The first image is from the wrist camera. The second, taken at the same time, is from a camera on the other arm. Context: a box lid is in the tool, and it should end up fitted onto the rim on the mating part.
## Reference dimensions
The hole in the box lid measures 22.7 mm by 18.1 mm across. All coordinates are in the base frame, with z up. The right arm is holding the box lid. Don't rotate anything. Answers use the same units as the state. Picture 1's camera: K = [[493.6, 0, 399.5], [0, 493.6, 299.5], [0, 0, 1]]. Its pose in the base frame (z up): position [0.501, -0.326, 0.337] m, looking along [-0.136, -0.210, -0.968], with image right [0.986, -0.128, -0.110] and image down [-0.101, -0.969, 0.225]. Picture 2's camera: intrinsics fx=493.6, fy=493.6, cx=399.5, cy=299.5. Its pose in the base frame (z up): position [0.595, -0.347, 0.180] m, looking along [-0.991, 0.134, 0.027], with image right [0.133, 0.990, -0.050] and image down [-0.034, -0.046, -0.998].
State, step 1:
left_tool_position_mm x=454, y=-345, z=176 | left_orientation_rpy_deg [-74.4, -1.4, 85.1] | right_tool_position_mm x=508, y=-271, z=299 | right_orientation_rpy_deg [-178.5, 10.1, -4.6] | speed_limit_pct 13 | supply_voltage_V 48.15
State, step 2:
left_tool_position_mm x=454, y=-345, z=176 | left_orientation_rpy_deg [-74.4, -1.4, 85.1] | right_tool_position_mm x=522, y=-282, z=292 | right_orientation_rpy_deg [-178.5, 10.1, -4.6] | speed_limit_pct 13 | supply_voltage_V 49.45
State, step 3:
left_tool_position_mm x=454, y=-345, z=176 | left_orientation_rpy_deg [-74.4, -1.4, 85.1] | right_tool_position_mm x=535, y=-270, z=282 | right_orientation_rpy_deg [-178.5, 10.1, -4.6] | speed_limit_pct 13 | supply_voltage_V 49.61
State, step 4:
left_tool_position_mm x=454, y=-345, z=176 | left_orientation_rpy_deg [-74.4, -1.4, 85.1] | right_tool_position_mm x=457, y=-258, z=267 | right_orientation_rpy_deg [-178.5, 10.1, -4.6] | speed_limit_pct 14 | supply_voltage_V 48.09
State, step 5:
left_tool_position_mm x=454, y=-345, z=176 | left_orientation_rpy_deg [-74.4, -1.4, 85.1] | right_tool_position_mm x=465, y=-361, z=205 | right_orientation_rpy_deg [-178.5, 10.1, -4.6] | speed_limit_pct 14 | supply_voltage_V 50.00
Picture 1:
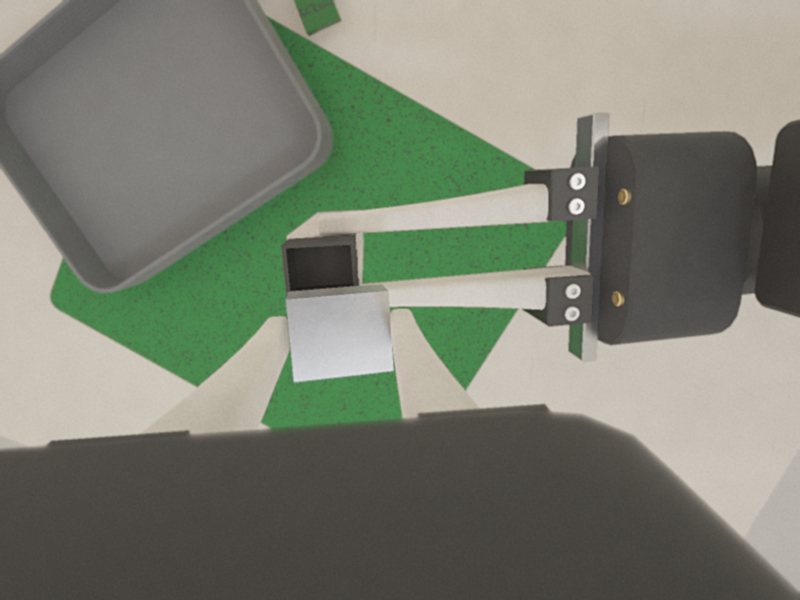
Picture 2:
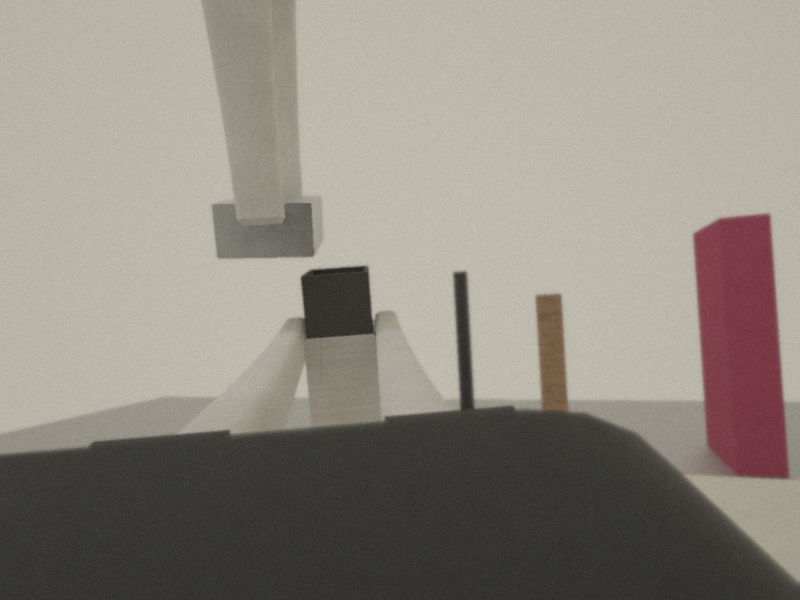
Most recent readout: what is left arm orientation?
[-74.4, -1.4, 85.1]

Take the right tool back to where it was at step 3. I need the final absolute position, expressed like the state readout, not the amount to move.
x=535, y=-270, z=282

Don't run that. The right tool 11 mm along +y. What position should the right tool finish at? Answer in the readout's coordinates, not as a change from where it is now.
x=465, y=-350, z=205
